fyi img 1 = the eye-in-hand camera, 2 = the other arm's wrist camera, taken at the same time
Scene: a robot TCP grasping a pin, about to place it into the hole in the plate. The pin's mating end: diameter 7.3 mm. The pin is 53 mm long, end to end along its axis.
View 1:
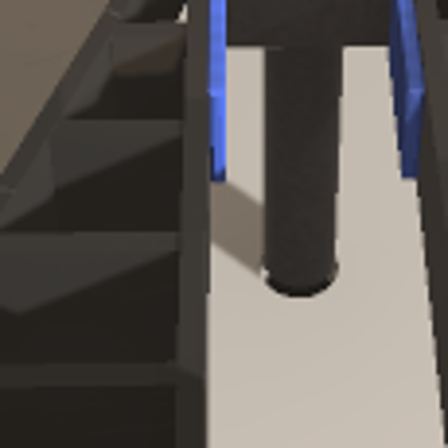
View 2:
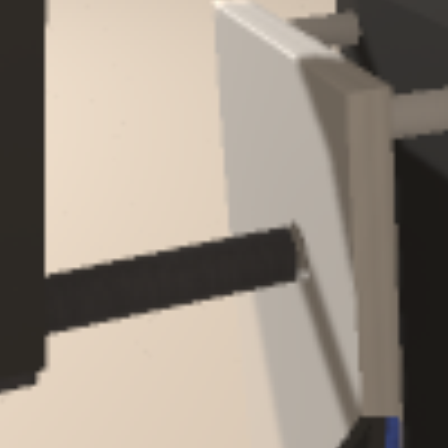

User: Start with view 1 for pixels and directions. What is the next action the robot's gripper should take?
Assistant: It's lined up and straight, so push it straight in.

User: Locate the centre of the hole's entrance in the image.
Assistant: (298, 266)

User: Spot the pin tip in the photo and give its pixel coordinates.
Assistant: (299, 258)

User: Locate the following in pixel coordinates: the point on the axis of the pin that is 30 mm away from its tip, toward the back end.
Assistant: (303, 40)

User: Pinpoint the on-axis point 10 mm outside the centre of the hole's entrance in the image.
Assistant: (300, 199)

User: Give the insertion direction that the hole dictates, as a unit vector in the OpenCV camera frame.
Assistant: [-0.01, 0.81, 0.59]

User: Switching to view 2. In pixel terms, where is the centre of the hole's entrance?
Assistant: (298, 252)

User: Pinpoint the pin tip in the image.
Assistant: (289, 254)

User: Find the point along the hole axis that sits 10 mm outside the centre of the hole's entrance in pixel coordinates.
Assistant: (224, 267)

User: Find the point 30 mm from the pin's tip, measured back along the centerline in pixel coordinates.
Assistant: (63, 301)

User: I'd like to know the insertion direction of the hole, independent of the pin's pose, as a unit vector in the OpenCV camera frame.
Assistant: [0.88, -0.21, 0.43]

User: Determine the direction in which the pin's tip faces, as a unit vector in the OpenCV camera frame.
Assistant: [0.88, -0.22, 0.43]

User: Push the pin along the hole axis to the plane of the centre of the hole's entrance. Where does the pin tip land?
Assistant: (298, 252)

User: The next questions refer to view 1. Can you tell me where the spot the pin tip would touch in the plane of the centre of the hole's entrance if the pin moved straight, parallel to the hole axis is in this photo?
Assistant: (298, 266)
